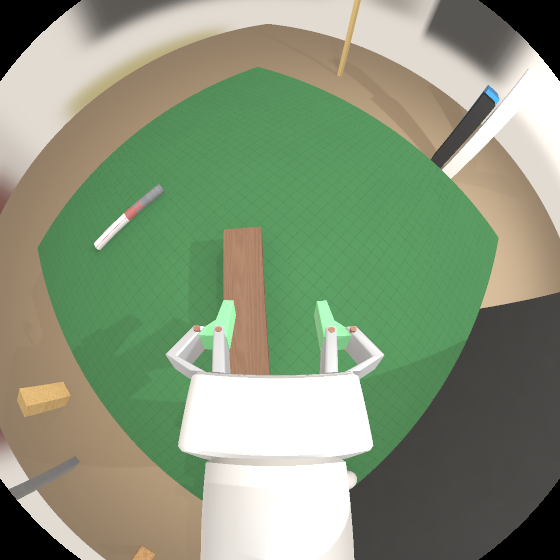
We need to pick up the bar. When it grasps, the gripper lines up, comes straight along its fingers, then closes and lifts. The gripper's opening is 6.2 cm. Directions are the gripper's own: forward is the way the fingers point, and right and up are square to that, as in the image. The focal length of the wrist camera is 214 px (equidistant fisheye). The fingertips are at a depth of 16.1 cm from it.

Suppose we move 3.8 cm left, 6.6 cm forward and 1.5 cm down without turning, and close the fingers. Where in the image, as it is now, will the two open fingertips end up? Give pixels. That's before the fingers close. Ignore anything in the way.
[211, 273] and [268, 273]

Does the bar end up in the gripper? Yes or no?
Yes

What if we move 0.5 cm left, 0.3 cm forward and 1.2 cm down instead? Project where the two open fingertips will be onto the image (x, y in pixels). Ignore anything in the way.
[231, 315] and [307, 316]

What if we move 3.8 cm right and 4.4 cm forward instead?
[282, 274] and [347, 275]
